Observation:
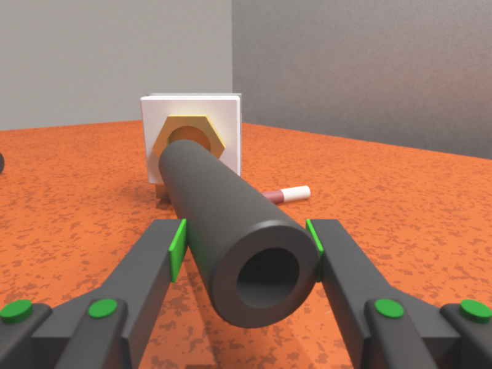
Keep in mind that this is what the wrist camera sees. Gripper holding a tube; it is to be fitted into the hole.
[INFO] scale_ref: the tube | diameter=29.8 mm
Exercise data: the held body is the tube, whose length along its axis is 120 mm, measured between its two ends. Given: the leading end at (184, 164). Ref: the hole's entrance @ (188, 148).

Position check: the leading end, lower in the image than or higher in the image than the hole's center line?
Lower

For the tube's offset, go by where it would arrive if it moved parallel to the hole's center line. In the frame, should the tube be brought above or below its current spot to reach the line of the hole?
Above

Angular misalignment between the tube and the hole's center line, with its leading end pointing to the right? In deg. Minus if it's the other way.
-20

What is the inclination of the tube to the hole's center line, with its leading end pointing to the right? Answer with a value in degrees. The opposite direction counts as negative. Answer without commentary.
-20

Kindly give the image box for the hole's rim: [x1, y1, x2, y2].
[166, 126, 210, 169]

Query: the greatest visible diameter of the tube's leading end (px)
51 px

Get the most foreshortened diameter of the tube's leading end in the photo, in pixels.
49 px

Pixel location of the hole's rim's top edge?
(187, 125)

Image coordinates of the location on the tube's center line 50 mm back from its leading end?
(203, 190)

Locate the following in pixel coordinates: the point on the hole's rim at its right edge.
(210, 148)

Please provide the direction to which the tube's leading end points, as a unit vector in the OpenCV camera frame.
[-0.34, -0.28, 0.90]

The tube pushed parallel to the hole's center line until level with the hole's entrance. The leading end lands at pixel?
(193, 152)

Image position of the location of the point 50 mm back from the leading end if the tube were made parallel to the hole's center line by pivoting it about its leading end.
(163, 193)
